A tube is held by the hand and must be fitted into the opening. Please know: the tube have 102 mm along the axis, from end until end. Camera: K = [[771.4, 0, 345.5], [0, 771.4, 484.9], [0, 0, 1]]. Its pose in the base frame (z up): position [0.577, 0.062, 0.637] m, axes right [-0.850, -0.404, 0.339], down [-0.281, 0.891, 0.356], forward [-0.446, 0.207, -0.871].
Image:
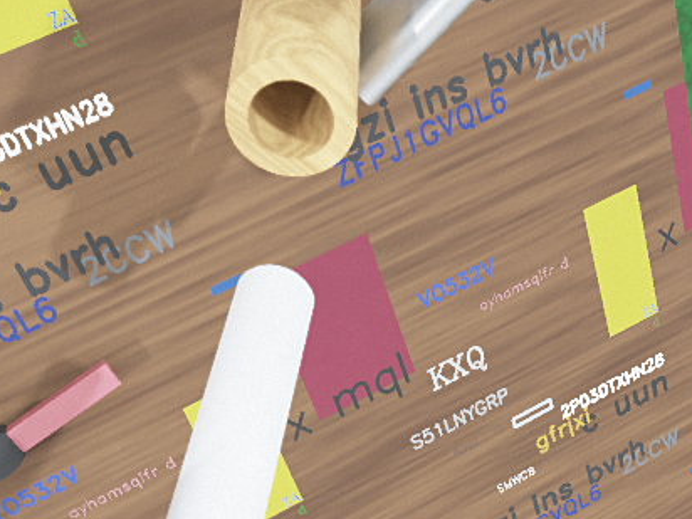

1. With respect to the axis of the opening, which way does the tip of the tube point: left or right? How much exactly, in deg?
7° right
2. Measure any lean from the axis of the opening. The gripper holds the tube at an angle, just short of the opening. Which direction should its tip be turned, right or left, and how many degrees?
Left, 7 degrees
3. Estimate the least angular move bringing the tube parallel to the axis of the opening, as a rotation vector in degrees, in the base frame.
[4, -4, 4]
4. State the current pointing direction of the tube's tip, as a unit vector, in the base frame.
[-0.11, -0.72, -0.68]
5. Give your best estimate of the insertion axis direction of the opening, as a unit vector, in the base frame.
[0.00, -0.68, -0.73]
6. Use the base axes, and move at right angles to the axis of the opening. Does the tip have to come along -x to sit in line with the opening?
no
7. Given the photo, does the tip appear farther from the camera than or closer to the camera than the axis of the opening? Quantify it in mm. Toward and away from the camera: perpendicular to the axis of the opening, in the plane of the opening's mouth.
15.2 mm farther
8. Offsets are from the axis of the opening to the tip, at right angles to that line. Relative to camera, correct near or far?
Near
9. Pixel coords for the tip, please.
(276, 291)
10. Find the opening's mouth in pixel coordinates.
(290, 120)
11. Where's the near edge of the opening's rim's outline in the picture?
(294, 80)
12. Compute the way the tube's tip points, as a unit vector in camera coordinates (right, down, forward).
[0.15, -0.86, 0.49]
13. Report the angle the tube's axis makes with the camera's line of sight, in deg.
48
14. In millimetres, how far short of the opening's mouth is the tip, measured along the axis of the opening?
24.7 mm
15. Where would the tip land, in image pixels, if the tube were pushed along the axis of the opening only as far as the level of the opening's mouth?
(286, 193)
